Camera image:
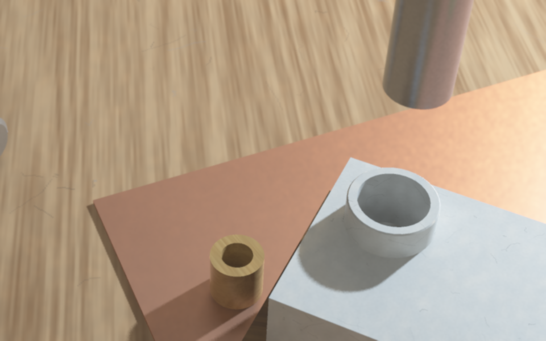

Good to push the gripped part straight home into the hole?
Yes. It's lined up and straight, so guide it straight in.
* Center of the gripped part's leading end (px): (417, 86)
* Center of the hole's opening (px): (393, 199)
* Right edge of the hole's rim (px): (430, 206)
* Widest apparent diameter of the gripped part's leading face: 71 px
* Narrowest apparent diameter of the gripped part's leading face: 44 px
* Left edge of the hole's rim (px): (357, 192)
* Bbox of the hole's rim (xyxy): [356, 173, 430, 227]
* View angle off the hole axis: 44 deg
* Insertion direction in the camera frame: [-0.05, 0.71, 0.71]
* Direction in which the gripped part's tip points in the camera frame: [-0.05, 0.71, 0.71]
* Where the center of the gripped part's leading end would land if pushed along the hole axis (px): (396, 197)
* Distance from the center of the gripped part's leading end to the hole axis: 1.0 mm
